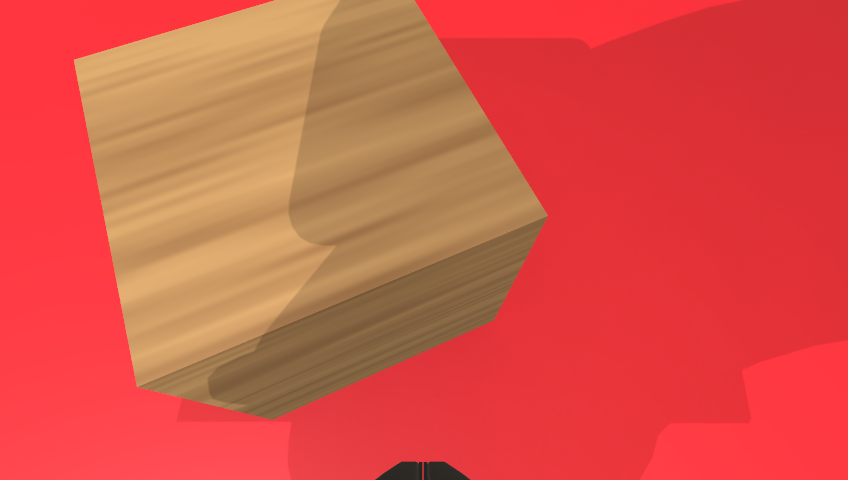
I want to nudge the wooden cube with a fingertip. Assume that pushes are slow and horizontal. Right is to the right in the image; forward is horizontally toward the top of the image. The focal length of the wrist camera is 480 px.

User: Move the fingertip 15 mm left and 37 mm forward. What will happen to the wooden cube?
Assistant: It slides along with almost no turn.

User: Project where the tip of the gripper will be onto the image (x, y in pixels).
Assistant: (360, 302)

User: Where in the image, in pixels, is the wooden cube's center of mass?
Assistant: (326, 216)

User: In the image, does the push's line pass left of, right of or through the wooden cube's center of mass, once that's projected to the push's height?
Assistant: Through it
